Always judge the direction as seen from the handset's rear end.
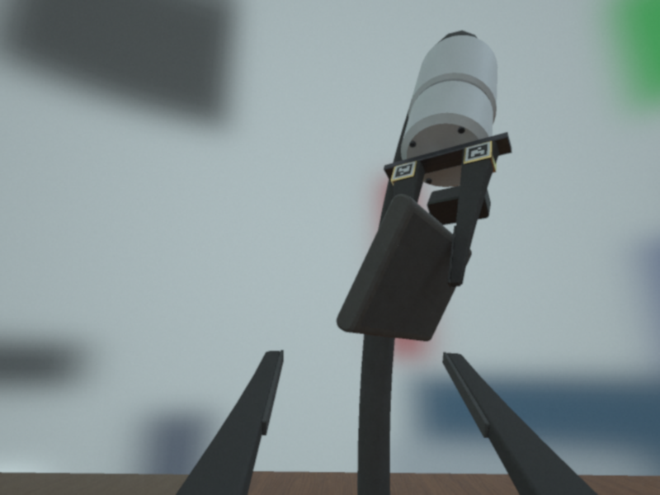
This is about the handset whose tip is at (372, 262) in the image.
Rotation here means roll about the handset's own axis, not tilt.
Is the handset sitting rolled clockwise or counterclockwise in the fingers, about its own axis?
Counterclockwise
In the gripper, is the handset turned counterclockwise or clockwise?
Counterclockwise
